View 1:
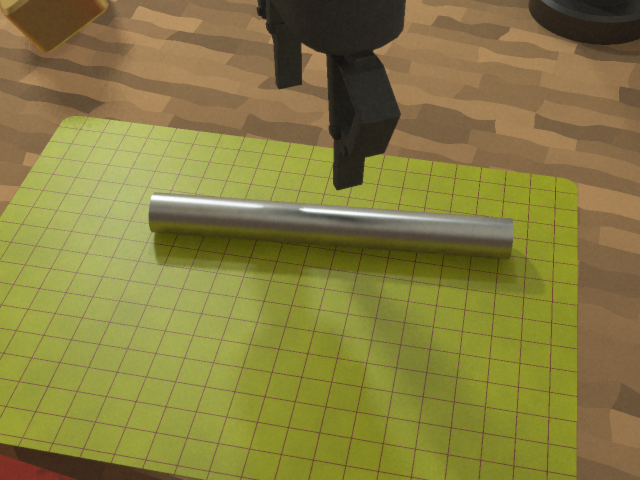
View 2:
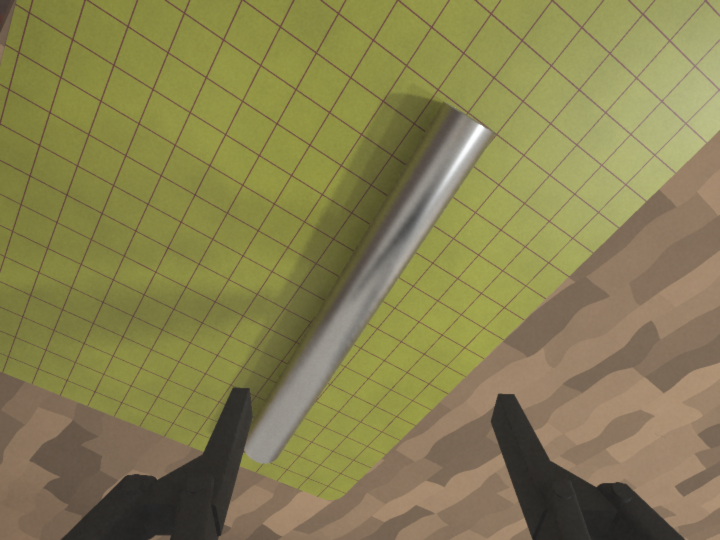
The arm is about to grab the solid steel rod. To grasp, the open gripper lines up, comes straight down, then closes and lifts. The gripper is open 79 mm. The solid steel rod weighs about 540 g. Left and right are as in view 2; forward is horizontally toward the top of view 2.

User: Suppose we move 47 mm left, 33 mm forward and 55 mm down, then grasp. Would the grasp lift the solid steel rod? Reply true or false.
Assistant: false

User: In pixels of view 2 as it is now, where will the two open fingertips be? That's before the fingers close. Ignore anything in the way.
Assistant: (150, 240) and (349, 246)
